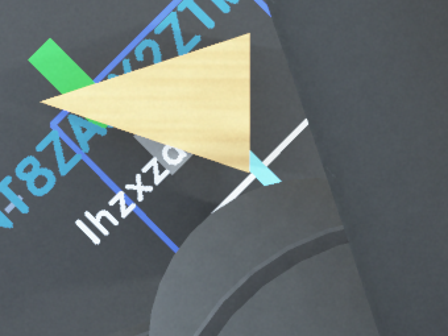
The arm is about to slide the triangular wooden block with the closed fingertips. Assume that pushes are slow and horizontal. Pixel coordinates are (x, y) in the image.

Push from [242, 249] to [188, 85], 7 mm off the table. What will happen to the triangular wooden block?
It slides, and turns counterclockwise by about 50° (seen from above).
